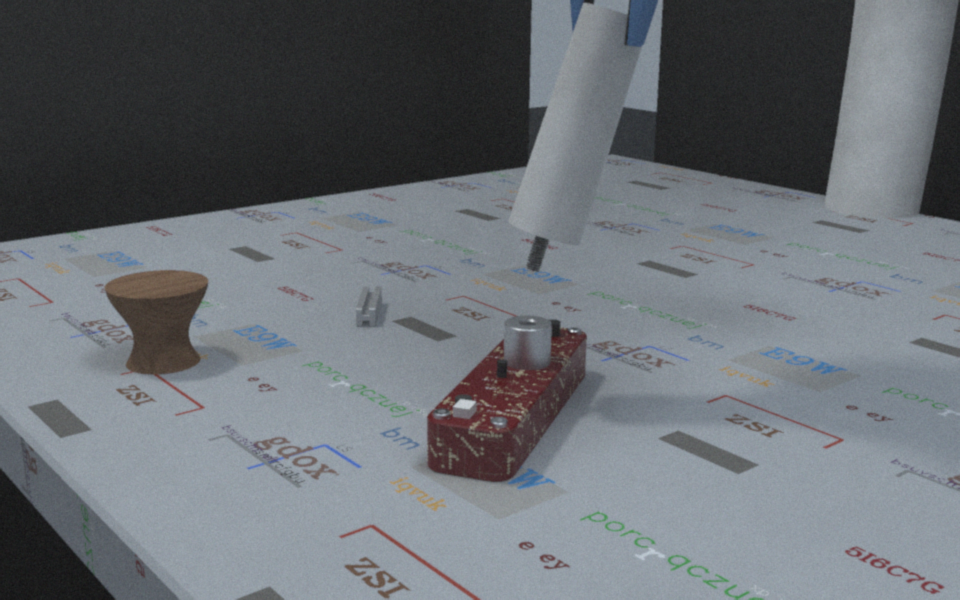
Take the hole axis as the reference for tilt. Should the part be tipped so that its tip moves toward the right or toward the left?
Its tip should move toward the right.
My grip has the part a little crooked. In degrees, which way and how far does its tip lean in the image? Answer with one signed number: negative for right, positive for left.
17°
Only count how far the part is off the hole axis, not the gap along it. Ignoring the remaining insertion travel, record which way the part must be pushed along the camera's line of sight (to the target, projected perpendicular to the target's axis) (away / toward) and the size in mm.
Toward, 2.4 mm
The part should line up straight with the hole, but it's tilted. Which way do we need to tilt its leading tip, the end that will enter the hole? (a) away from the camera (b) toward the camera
a
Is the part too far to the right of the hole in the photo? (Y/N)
Y
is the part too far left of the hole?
no
